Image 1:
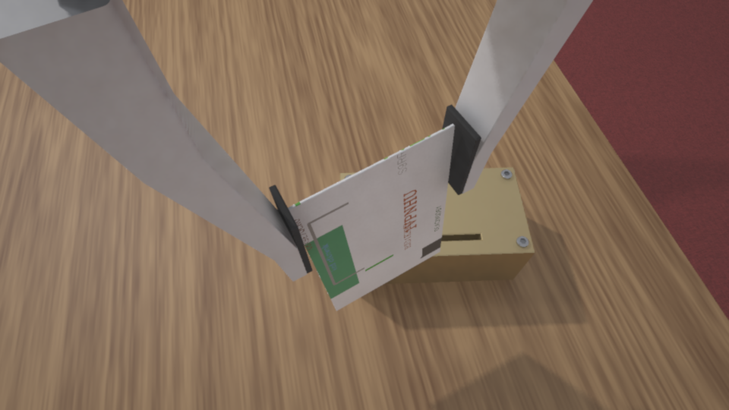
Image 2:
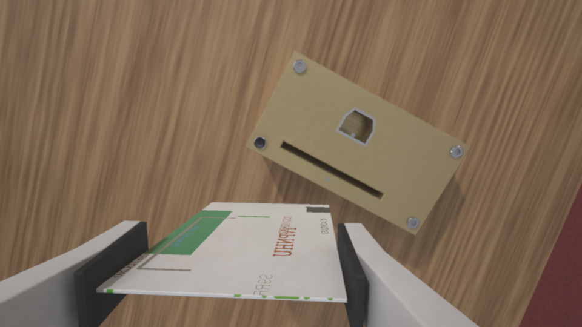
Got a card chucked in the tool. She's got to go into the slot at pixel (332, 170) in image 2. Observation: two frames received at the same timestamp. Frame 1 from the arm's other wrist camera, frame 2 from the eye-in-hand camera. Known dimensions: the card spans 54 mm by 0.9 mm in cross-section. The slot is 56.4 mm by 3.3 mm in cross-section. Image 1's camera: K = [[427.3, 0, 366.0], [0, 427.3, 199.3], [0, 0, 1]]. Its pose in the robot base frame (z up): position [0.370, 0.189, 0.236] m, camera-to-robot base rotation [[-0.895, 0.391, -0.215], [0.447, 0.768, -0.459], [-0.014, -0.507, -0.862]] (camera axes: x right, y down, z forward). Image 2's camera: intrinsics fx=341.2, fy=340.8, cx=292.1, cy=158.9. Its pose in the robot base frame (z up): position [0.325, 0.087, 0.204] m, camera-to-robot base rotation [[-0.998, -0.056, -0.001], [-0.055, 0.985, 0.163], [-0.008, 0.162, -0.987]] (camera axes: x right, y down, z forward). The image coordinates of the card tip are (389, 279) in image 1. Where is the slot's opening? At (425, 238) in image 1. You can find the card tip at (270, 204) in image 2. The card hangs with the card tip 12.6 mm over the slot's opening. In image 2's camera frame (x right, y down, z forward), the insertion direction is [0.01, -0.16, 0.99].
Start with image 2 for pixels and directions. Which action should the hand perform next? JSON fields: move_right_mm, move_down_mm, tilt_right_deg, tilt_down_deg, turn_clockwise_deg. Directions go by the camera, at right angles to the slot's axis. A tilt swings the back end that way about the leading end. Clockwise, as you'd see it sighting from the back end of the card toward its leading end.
{"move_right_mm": 30.1, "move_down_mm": -13.3, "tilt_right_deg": 3, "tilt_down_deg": 4, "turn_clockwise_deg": 27}

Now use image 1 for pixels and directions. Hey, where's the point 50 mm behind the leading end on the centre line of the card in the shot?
(382, 226)

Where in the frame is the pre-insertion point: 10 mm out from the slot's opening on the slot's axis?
(427, 229)

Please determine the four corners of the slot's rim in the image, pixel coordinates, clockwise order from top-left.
(369, 237), (480, 233), (481, 239), (370, 243)

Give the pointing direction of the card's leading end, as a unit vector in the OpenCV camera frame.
[0.09, 0.53, 0.84]

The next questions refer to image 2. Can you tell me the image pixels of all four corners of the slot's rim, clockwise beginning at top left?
(283, 141), (384, 194), (380, 199), (280, 147)

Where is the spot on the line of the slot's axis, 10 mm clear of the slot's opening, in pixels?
(335, 175)

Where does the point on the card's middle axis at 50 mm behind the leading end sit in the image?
(250, 240)

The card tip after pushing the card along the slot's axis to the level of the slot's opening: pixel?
(271, 197)

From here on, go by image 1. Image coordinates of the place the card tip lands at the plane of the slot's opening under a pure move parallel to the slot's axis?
(388, 289)

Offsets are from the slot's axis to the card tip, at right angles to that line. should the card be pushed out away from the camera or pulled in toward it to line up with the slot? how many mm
pushed out away from the camera, 30.0 mm

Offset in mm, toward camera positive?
30.0 mm

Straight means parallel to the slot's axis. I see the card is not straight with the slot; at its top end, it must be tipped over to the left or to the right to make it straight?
It must be tipped to the right.

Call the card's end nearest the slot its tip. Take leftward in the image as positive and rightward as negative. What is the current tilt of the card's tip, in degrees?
-5°
